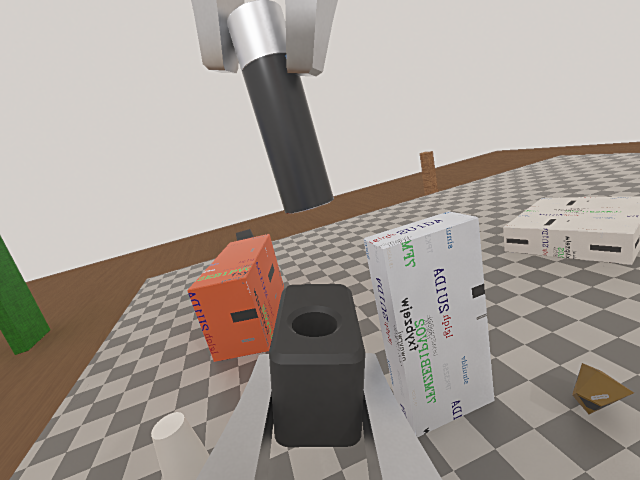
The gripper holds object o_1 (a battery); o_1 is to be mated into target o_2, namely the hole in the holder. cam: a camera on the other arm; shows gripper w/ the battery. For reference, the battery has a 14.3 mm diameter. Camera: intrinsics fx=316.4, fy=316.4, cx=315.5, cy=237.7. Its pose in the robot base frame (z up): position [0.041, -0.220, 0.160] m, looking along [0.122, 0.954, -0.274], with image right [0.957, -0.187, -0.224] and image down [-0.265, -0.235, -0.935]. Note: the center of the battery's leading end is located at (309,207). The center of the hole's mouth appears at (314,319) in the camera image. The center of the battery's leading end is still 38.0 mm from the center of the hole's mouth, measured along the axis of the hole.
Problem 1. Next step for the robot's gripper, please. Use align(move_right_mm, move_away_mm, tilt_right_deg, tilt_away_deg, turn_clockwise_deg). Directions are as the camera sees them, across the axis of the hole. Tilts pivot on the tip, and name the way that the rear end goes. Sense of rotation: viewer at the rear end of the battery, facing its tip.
align(1.0, 2.2, 15, -7, 0)

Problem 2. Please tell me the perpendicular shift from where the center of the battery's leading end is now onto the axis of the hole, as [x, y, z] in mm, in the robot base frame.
[1.4, 2.0, -0.1]

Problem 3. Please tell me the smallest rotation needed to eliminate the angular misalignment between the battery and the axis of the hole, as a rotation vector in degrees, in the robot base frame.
[10, 14, -1]

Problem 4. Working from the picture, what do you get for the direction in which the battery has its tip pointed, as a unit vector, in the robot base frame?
[0.04, -0.10, -0.99]

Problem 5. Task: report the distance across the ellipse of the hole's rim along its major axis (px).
46 px

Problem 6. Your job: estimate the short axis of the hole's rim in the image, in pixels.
26 px

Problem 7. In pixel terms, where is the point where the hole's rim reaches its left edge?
(291,320)

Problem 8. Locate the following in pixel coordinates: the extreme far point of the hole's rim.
(314,307)

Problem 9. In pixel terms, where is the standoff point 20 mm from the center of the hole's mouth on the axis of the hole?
(314,263)

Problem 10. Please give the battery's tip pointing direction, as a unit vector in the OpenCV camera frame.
[0.28, 0.94, 0.19]

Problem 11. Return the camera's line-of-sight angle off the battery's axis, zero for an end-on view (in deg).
85.0°

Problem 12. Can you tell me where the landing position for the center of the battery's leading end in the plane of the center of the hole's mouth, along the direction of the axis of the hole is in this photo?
(311,323)

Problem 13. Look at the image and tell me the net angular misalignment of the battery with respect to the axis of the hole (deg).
17.1°
